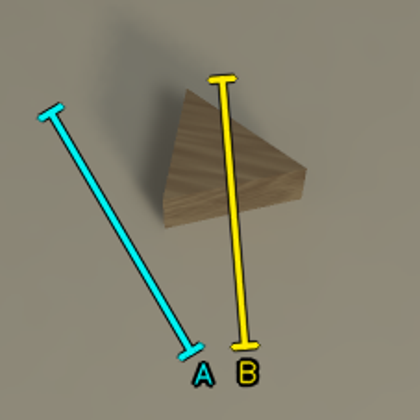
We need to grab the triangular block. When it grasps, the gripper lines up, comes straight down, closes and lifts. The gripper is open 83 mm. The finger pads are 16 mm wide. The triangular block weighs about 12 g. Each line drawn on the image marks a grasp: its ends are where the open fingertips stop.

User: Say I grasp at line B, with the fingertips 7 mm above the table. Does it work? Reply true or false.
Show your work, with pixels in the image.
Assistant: Open fingertips: (222, 79) and (245, 346)
Way in: clear.
The fingers overlap it by 22 mm from their tips.
Width at the pads: 23 mm
Once gripped, the pads press on it about 25° from head-on.
Weight: about 12 g
Center of mass: (218, 167), 4 mm horizontally from the middle of where it's gripped
The pads can hold that.
Answer: true
